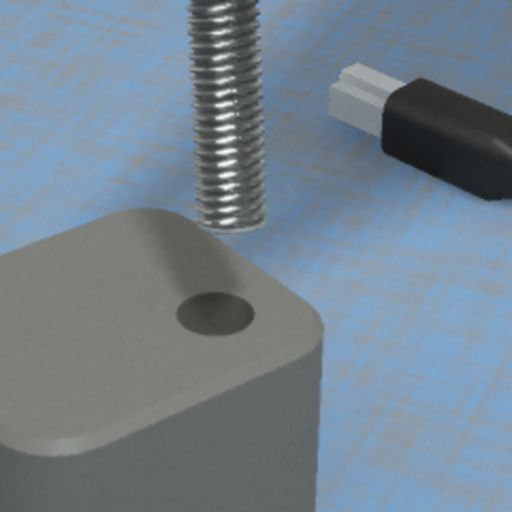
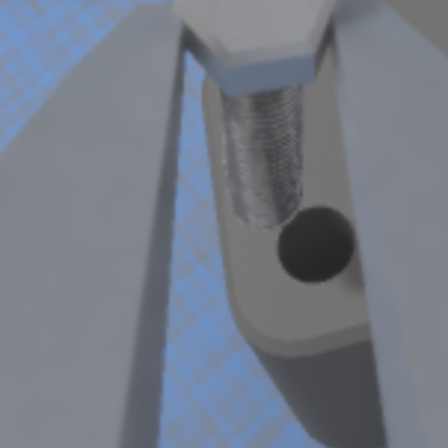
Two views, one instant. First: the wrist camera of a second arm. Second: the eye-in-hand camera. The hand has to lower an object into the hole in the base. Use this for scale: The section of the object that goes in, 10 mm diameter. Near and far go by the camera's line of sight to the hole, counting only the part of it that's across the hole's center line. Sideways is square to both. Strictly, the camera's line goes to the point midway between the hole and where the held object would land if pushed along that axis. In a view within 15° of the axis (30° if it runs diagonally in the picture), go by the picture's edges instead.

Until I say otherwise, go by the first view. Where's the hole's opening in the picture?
(215, 313)
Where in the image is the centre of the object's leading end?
(232, 224)
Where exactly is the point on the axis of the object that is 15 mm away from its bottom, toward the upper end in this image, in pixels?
(227, 117)
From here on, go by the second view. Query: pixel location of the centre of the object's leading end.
(265, 196)
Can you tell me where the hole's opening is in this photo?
(315, 243)
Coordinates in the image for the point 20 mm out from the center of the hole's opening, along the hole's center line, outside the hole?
(279, 172)
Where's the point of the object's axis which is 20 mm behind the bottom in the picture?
(262, 124)
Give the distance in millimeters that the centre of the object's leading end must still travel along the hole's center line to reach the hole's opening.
16.2 mm
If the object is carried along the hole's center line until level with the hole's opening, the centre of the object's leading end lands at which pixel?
(295, 252)
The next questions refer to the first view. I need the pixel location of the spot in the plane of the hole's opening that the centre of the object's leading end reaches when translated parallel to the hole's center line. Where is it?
(230, 322)
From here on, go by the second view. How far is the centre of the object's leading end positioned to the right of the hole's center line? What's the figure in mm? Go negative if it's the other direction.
-3.1
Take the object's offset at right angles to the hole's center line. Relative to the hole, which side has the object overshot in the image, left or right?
Left
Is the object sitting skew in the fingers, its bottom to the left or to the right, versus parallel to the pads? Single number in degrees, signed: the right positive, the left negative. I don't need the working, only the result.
0
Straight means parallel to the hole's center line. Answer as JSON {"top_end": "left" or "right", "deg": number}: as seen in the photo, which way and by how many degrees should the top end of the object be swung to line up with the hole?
{"top_end": "left", "deg": 11}
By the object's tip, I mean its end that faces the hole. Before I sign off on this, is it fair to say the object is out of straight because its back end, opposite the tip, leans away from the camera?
No
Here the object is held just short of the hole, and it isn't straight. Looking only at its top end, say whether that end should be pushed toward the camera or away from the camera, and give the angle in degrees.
Away from the camera, 10°
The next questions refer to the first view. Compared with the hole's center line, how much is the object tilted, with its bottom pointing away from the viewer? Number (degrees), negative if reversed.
-15
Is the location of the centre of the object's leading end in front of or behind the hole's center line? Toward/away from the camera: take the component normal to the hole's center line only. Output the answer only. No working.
in front
